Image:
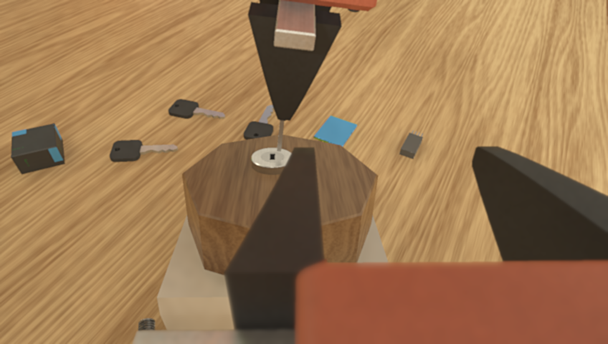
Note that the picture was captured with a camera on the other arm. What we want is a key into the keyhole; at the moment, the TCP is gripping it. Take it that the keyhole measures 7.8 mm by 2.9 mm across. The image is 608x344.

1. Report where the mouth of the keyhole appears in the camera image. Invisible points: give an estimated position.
(272, 156)
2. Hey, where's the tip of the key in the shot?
(278, 150)
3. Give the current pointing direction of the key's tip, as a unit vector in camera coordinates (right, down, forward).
[-0.12, 0.72, 0.69]
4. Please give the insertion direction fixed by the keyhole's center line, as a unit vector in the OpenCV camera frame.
[-0.04, 0.87, 0.48]
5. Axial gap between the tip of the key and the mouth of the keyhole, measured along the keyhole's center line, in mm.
4.3 mm
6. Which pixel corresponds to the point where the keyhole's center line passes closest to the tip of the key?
(272, 149)
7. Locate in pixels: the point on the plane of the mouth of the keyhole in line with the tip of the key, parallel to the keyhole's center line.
(278, 156)
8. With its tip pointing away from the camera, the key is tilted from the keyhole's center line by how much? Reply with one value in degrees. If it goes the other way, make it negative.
+15
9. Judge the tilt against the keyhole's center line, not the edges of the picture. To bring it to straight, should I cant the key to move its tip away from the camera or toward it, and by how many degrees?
Tip toward the camera, 15°
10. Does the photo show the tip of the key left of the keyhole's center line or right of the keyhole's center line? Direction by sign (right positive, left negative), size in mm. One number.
+3.6
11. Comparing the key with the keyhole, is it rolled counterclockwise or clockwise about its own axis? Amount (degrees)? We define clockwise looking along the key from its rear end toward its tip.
Unclear from this view: somewhere between 13 degrees clockwise and 24 degrees counterclockwise. A closer look or another angle would help.
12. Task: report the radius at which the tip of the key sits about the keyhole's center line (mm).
3.6
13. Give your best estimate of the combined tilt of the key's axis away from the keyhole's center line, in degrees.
16
